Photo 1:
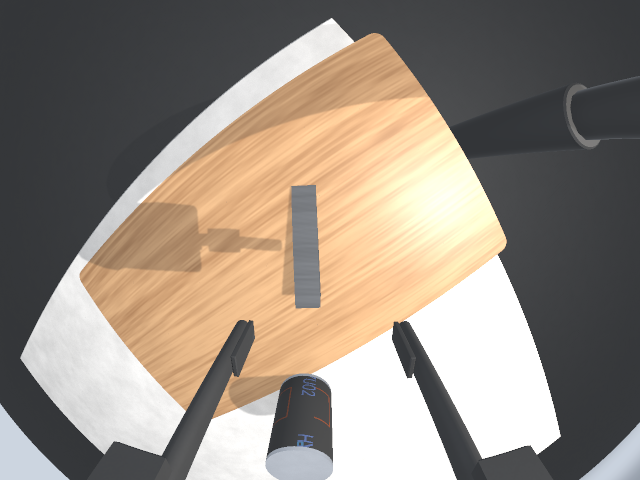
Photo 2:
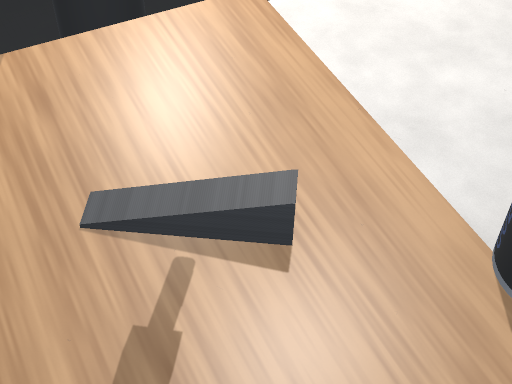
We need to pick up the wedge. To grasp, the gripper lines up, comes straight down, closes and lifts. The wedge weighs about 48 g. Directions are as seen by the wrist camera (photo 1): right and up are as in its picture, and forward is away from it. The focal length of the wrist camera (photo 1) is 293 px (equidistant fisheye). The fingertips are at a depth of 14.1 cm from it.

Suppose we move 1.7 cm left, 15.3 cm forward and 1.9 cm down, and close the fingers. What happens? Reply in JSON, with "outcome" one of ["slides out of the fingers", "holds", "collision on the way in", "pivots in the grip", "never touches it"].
{"outcome": "holds"}

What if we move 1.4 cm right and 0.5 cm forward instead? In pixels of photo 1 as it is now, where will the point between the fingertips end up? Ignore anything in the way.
(350, 328)

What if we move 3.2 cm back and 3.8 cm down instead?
(323, 432)

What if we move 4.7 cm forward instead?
(322, 310)

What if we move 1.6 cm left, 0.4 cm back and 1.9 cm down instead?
(292, 368)

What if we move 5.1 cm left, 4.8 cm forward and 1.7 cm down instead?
(247, 331)

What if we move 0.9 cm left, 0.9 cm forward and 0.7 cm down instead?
(306, 339)

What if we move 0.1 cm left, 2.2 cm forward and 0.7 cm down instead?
(321, 331)

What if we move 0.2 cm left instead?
(320, 331)
